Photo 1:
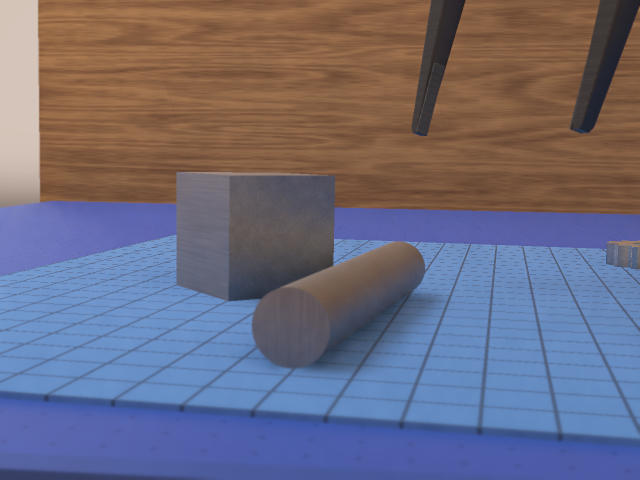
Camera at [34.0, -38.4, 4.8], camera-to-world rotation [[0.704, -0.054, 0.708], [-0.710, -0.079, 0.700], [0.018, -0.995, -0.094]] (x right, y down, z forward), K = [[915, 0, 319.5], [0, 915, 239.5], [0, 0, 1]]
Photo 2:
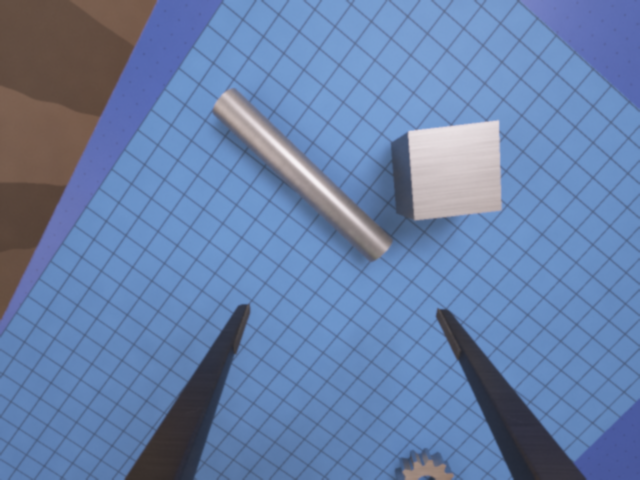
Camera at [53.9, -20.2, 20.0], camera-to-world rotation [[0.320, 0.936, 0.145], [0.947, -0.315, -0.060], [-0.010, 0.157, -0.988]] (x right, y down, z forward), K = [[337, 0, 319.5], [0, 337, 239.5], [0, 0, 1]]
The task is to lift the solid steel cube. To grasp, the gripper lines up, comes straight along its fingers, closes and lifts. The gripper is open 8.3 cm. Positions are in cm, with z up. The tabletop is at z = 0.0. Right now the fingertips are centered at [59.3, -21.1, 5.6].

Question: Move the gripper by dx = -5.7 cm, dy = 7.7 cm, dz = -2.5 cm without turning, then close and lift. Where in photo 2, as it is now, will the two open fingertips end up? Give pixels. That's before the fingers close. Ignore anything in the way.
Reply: [368, 134] and [541, 137]

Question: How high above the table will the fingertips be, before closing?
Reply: 3.1 cm

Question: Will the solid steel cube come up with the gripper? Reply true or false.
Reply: true
